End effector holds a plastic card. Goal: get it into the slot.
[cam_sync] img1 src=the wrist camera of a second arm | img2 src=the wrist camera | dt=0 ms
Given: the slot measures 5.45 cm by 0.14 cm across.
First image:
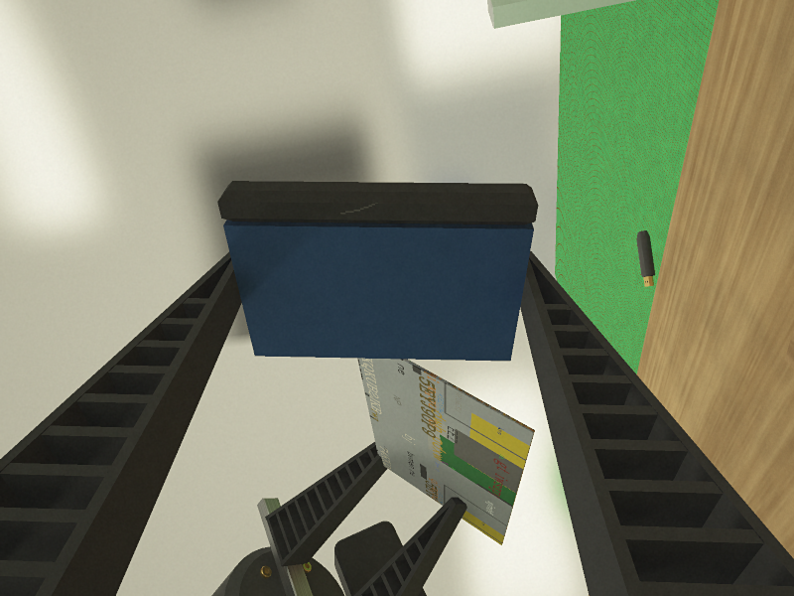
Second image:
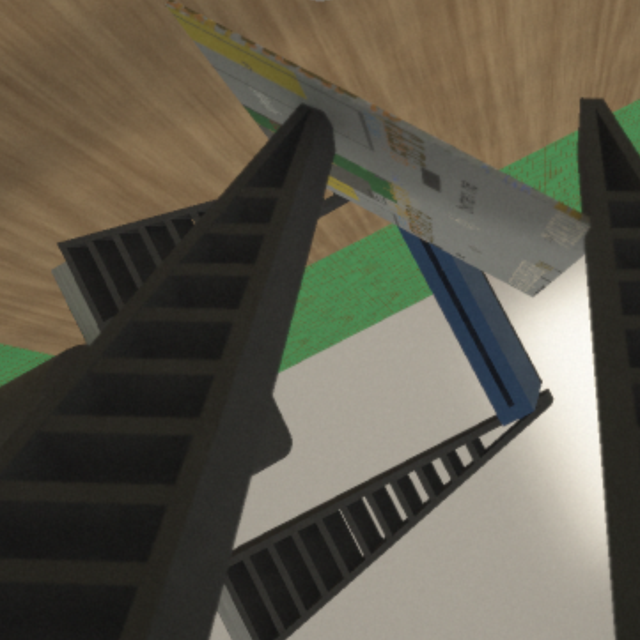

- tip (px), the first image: [435, 376]
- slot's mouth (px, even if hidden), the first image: [382, 348]
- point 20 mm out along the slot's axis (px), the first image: [384, 403]
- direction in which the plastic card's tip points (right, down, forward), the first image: [-0.06, -0.66, -0.75]
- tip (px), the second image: [412, 231]
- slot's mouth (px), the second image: [449, 288]
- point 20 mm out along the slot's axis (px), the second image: [434, 294]
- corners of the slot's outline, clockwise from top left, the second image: [387, 179], [393, 176], [512, 400], [506, 403]
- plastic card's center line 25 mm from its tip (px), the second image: [407, 210]
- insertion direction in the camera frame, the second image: [0.12, 0.03, 0.99]
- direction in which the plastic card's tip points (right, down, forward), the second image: [-0.02, 0.17, 0.99]
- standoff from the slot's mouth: 9.6 mm
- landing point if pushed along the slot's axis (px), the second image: [421, 232]
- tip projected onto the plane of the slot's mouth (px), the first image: [437, 348]
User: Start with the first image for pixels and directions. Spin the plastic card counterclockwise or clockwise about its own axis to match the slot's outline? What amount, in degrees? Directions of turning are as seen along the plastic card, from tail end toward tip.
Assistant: 34° clockwise
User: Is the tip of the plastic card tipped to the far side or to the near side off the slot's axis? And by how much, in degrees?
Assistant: 11° to the near side
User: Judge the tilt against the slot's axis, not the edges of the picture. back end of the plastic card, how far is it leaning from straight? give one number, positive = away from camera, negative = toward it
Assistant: +11°
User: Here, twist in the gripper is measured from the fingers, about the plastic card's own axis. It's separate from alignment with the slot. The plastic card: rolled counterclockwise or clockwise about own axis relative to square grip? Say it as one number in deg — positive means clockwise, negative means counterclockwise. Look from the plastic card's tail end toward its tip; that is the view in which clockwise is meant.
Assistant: 27
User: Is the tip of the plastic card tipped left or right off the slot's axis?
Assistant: left
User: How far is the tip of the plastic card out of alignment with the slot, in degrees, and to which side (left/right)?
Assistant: 3 degrees, left
